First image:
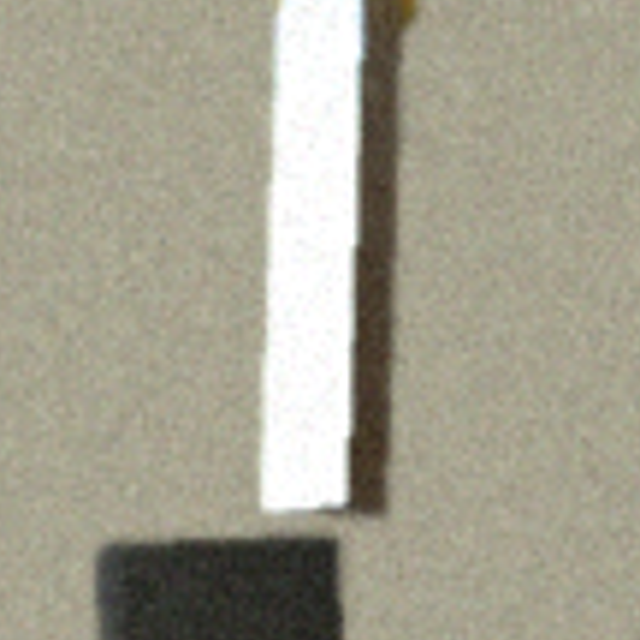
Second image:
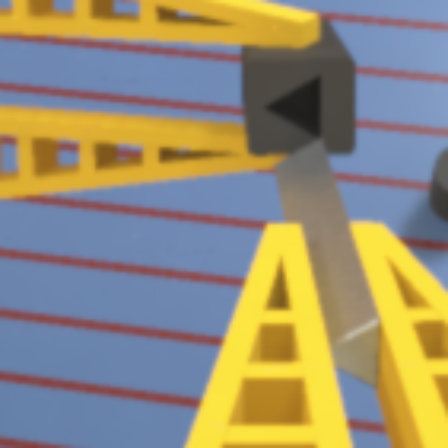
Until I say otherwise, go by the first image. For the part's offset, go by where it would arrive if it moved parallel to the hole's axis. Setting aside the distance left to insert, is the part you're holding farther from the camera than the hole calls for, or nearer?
Farther
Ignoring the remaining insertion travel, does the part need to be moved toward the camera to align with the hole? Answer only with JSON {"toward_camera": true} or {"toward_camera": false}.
{"toward_camera": true}
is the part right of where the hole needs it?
yes
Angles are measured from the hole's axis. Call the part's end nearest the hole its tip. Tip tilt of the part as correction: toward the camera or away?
As correction, the tip should be tilted 1.7° away from the camera.
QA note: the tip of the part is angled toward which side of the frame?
Left
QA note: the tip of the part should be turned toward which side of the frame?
Right
